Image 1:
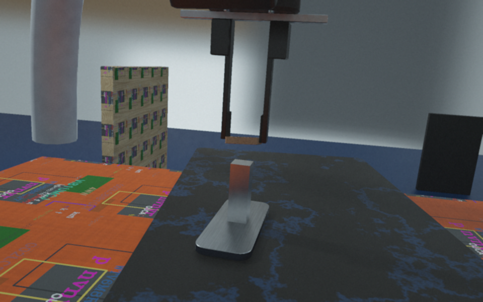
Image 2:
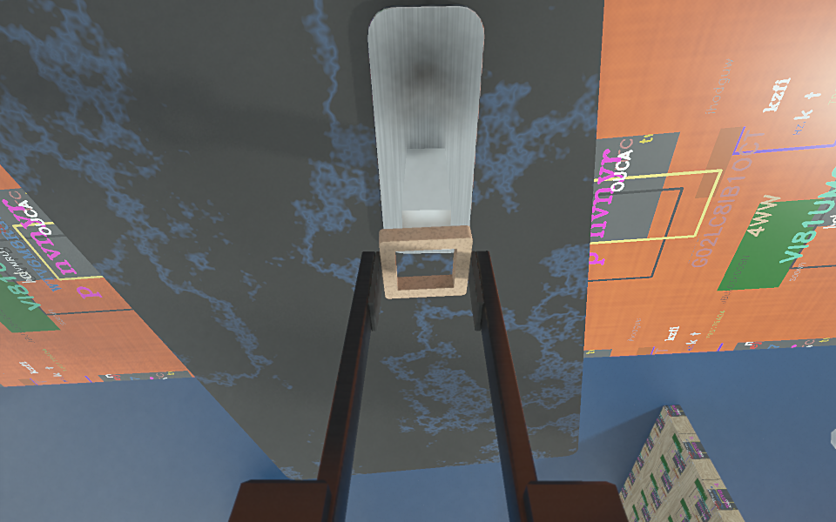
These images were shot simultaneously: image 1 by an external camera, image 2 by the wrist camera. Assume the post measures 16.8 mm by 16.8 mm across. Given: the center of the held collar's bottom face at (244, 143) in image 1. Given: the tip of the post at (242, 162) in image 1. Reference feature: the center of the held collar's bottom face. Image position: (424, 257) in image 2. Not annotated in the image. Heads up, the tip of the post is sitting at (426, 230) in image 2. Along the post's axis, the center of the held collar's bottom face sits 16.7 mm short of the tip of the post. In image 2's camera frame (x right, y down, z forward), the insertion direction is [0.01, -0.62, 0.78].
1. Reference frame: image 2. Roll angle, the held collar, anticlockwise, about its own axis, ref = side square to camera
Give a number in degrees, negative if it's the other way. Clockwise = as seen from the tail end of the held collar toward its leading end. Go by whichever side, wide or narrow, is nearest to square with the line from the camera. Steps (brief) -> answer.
Across its leading end, its midline runs from (382, 259) to (466, 255)
Square to the camera, that would run from (382, 260) to (466, 253)
So it's rolled about 3° clockwise
Answer: -3
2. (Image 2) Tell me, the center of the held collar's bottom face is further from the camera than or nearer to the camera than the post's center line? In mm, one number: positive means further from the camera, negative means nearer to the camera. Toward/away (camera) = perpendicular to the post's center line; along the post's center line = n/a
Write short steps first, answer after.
Image 2: leading end at (424, 257), post at (426, 230)
Image 1: leading end at (244, 143), post at (242, 162)
Let g be the gap along the axis, d the offset away from image 2's camera, and s the offset to the right in image 2
s ≈ -0.6 mm
In image 2 it looks 8.4 mm out along the axis: 0.56 g + 0.83 d = 8.4
In image 1 it looks 15.9 mm out along the axis: 0.97 g + 0.25 d + 0.05 s = 15.9
Solving: g = 16.7 mm, d = -1.2 mm
Answer: -1.2
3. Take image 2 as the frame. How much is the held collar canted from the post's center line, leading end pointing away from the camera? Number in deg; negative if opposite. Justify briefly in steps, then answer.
If it were straight, the held collar would be seen about 38° from end-on
It's seen about 48° from end-on
Its tail end leans 48 - 38 = 10° further from the camera, so its leading end points nearer to the camera
Answer: -10
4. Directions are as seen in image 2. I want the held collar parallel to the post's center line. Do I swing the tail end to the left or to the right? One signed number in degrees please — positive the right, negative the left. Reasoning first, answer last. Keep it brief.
Leading end at (424, 257)
10 mm back along its center line: (426, 281)
If it were straight, that would be at (424, 277)
The difference has a component of 2.0 px to the right
At about 3.34 px/mm, that's 2.0 / 3.34 = 0.6 mm
Its tail end leans asin(0.6 / 10) = 3° that way, so its leading end points to the left
Answer: -3
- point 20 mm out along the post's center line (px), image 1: (243, 139)
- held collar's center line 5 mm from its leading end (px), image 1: (244, 137)
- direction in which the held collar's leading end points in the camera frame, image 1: [-0.04, 1.00, 0.05]
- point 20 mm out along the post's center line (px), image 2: (426, 266)
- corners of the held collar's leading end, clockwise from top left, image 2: (378, 228), (470, 224), (463, 281), (385, 285)
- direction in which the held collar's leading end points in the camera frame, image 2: [-0.05, -0.74, 0.67]
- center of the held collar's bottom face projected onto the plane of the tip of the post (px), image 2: (424, 228)
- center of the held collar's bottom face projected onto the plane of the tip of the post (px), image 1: (242, 162)
